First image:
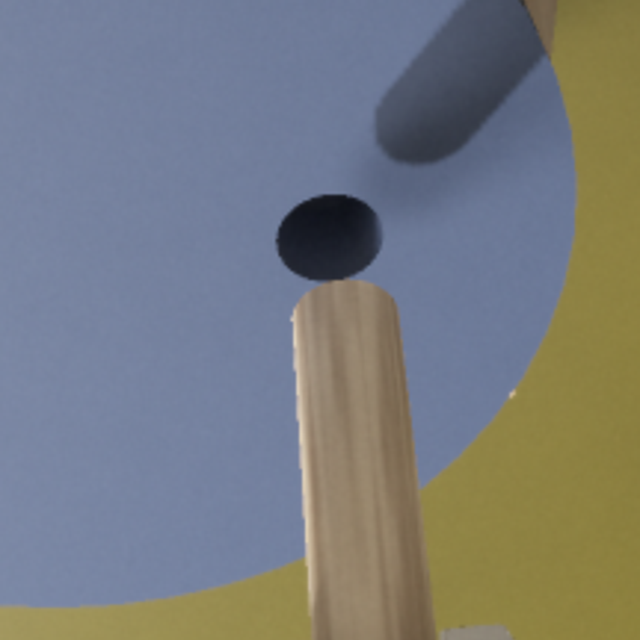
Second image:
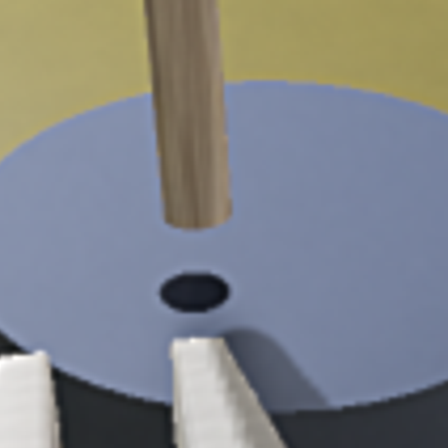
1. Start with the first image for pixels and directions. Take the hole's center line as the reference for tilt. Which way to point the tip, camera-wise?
Away from the camera.
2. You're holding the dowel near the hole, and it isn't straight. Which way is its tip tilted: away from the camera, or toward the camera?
toward
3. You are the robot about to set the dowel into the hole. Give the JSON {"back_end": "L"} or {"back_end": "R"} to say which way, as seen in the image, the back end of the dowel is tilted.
{"back_end": "L"}
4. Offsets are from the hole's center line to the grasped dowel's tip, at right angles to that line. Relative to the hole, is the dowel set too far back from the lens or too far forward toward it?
Too far forward toward the lens, 0.6 mm.
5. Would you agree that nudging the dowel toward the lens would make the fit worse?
Yes
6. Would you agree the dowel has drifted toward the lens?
Yes
